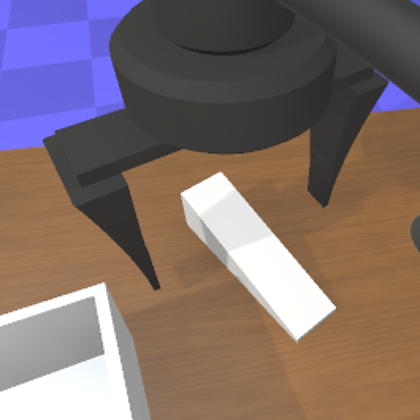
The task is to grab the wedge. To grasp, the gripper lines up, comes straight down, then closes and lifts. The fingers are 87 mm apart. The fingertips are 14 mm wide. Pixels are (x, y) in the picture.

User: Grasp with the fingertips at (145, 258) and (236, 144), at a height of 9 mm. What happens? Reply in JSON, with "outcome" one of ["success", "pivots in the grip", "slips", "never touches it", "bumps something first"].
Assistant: {"outcome": "slips"}
